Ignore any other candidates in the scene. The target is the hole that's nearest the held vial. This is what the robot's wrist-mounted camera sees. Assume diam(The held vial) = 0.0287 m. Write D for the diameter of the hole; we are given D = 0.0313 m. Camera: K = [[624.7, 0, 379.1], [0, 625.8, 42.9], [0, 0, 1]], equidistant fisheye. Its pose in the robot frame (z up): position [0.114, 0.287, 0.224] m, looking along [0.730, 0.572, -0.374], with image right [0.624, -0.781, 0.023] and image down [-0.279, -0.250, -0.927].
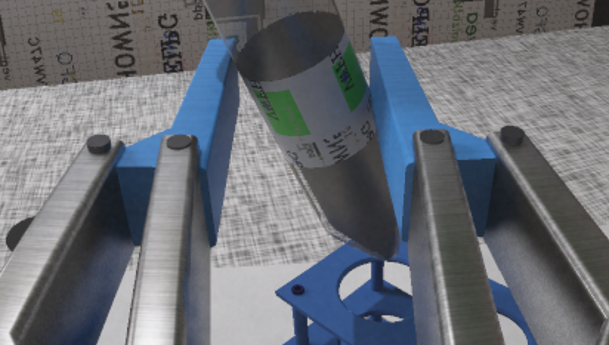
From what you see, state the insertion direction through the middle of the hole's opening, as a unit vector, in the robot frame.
[0.00, 0.00, -1.00]
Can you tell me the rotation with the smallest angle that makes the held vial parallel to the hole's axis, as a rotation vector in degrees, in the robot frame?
[7, 20, 0]
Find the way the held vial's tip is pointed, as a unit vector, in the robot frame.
[0.35, -0.12, -0.93]
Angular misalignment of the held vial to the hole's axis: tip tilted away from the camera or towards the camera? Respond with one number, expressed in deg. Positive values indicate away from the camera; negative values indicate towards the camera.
13
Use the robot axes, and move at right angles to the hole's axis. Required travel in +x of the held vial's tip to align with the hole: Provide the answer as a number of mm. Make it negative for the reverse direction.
-3.1
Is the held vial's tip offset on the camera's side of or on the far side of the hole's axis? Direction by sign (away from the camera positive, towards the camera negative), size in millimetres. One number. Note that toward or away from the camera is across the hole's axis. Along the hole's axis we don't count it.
3.4
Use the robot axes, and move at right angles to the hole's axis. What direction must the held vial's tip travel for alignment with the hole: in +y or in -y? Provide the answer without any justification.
-y
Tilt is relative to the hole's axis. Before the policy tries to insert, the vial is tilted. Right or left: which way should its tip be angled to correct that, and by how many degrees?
Left, 17 degrees
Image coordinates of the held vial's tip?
(387, 252)
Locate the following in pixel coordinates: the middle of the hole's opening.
(384, 287)
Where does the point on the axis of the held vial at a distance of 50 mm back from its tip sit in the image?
(338, 150)
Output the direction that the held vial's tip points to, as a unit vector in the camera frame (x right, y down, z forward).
[0.29, 0.79, 0.54]
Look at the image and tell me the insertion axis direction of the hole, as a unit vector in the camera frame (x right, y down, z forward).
[-0.02, 0.93, 0.37]
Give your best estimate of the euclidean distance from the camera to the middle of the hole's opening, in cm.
21.8 cm
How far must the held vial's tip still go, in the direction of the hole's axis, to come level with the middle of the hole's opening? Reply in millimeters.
13.0 mm
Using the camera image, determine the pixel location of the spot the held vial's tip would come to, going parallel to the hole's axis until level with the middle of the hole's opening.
(386, 280)
